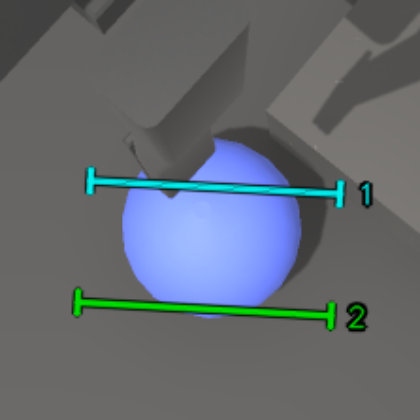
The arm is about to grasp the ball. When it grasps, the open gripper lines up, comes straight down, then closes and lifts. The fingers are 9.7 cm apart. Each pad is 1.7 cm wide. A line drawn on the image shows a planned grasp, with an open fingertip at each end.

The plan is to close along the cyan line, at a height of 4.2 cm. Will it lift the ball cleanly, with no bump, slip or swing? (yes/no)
yes
